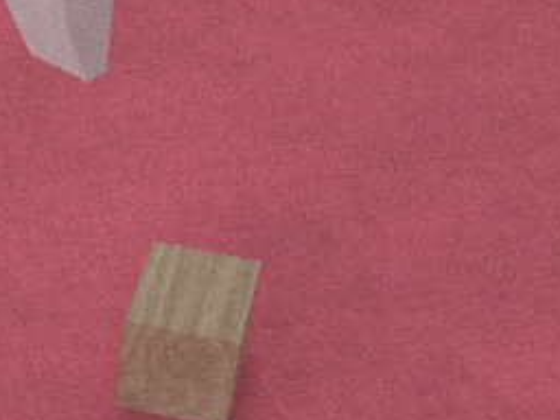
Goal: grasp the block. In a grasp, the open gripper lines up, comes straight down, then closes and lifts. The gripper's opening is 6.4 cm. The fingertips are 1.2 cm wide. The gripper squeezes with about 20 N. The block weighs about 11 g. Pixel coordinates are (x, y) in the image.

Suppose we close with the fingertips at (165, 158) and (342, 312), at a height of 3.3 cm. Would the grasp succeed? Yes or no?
No
